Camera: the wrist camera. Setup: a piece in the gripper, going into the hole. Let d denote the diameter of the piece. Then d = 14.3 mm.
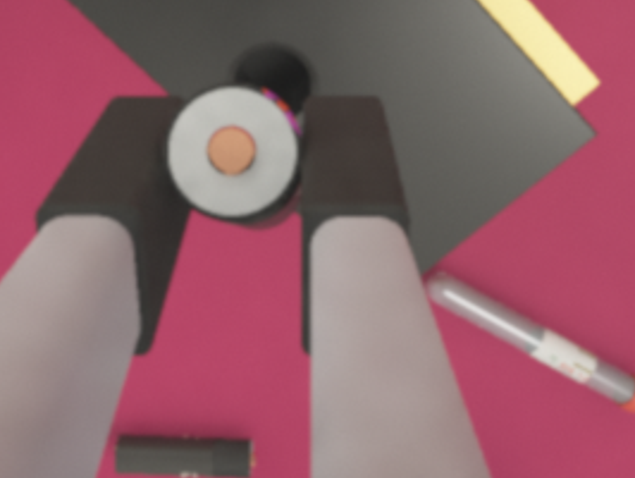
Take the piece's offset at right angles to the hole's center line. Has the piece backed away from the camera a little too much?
No

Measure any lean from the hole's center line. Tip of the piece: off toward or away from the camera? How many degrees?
Away, 27°

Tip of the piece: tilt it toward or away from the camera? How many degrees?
Toward, 27°

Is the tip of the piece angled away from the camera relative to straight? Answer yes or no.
yes

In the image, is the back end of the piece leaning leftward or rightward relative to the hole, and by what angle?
Leftward, 3°

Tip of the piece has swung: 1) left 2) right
2

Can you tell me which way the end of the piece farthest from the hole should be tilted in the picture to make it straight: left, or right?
Right
